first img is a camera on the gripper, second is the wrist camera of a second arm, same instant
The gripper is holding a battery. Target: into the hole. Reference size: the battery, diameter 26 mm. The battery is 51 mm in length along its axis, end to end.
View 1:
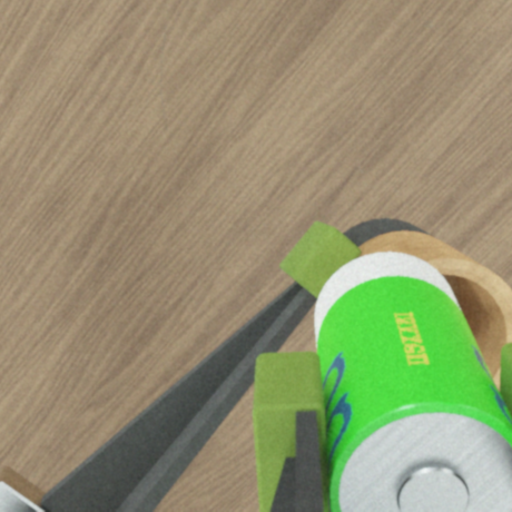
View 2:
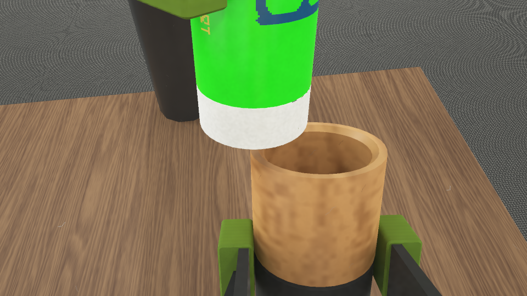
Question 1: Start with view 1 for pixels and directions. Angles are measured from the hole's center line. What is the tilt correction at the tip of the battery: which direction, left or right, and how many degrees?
Left, 7°
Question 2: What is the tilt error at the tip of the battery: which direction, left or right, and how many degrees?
Right, 7°
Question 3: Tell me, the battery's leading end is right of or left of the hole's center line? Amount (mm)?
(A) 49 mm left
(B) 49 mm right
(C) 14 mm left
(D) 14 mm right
C
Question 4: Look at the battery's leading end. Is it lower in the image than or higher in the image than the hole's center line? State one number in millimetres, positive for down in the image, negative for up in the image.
-9
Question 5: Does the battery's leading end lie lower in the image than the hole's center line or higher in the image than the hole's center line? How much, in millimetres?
Higher, 9 mm
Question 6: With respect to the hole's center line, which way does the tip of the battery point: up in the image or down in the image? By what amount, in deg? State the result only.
Up, 10 deg
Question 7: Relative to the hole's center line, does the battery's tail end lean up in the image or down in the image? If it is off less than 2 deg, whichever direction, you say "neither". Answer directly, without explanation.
Down
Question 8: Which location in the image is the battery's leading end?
[385, 317]
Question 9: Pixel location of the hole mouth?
[442, 344]
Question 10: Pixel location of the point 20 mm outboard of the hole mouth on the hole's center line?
[478, 379]
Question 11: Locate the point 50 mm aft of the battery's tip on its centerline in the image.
[431, 493]
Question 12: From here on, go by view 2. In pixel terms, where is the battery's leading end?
[253, 118]
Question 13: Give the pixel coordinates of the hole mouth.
[317, 146]
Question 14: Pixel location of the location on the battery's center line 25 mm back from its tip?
[253, 16]
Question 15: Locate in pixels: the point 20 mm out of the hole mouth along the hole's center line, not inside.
[320, 69]
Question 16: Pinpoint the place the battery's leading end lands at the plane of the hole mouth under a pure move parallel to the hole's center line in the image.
[254, 152]
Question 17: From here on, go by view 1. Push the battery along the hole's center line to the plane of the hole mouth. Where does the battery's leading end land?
[374, 304]
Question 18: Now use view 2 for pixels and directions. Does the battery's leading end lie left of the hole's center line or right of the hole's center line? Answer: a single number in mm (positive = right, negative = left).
-16
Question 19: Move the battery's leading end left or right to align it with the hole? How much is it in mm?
Right, 16 mm
